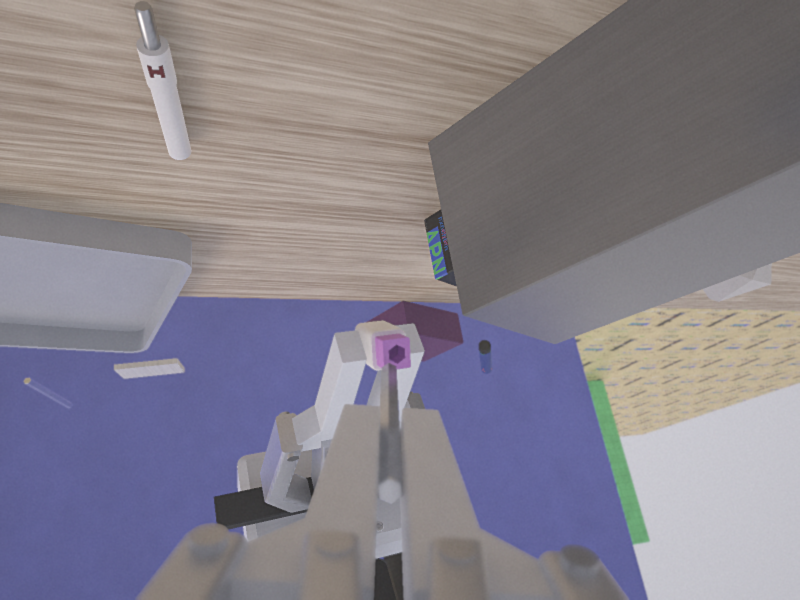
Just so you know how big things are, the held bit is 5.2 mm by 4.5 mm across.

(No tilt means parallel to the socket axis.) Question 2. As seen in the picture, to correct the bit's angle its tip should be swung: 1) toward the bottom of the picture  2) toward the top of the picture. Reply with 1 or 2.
1
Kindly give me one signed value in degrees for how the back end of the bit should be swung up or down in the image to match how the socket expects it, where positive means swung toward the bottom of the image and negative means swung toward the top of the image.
-3°
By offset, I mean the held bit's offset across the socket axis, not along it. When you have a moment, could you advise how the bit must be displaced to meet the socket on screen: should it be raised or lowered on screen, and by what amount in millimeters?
Raised, 4 mm
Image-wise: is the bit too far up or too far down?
Too far down
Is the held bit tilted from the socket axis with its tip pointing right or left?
right
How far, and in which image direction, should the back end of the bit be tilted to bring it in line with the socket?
19° to the right
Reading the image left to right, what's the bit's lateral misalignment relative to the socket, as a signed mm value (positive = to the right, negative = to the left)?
-3 mm
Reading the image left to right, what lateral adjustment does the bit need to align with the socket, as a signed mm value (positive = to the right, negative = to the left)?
+3 mm
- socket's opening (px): (397, 354)
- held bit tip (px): (389, 370)
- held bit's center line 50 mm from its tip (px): (389, 440)
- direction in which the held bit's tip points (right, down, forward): [-0.02, -0.18, 0.98]
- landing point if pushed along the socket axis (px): (387, 369)
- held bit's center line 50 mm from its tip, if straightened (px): (467, 424)
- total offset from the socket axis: 5 mm
